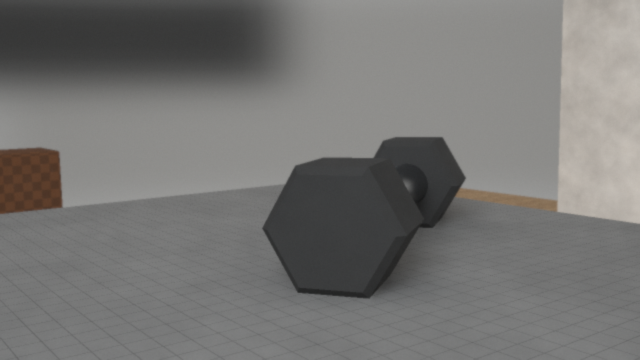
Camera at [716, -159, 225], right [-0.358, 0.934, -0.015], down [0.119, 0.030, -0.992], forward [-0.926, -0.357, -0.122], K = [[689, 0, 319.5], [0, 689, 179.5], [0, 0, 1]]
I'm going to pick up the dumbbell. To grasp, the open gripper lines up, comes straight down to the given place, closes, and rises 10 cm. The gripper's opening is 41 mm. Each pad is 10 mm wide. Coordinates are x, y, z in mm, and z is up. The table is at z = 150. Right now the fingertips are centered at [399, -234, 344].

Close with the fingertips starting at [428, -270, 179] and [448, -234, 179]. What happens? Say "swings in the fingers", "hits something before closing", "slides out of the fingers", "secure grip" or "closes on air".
hits something before closing
